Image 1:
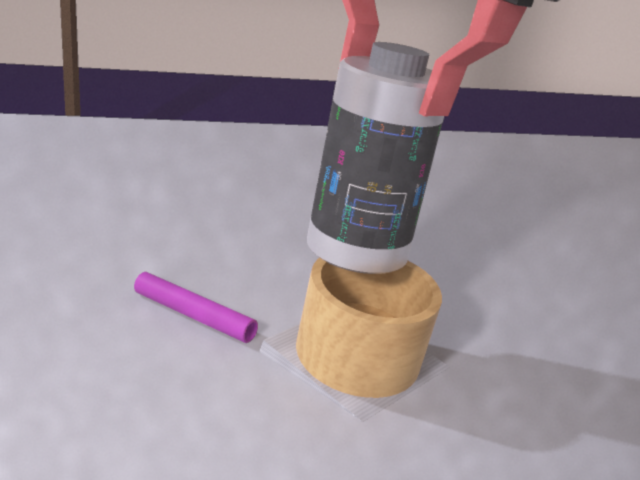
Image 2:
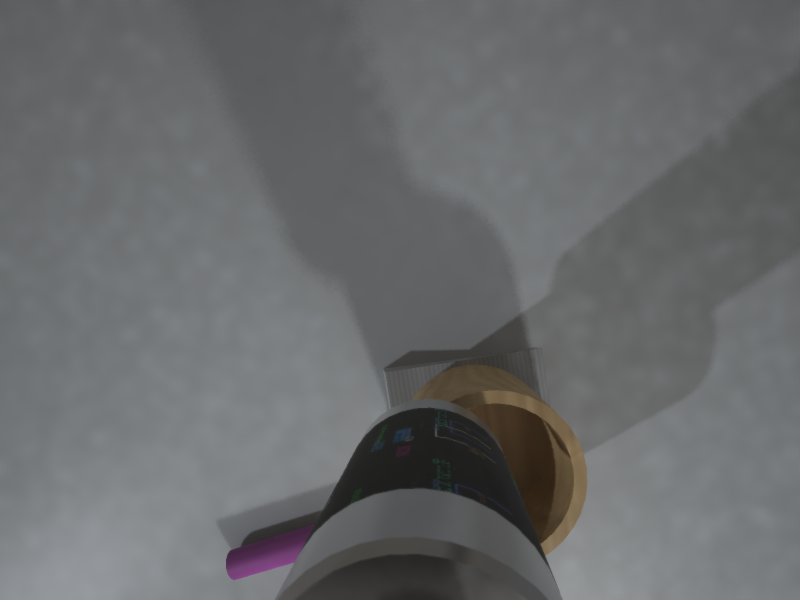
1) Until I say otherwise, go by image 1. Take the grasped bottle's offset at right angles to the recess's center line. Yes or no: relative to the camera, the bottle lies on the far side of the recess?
Yes
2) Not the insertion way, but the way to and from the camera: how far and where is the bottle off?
24 mm too far from the camera
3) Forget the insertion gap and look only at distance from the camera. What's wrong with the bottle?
Too far from the camera.
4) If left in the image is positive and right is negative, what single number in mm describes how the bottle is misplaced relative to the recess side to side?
+17 mm
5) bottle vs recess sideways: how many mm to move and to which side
17 mm, right
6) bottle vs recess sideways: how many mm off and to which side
17 mm, left
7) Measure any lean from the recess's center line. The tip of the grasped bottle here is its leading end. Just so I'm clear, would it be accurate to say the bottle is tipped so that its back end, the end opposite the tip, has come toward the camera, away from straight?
No
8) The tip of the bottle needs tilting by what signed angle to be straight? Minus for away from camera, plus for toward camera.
-5.1°
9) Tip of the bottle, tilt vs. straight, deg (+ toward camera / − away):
5.1°
